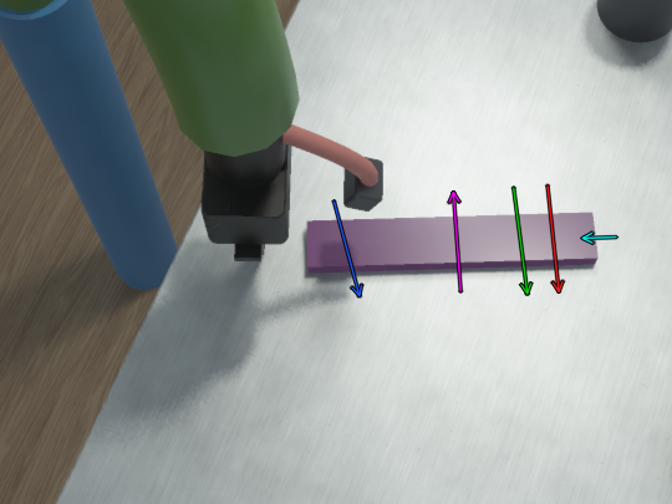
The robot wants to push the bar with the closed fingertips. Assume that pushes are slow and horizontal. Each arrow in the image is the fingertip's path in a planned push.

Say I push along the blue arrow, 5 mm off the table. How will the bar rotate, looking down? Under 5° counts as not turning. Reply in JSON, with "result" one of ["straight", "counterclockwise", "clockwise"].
{"result": "counterclockwise"}
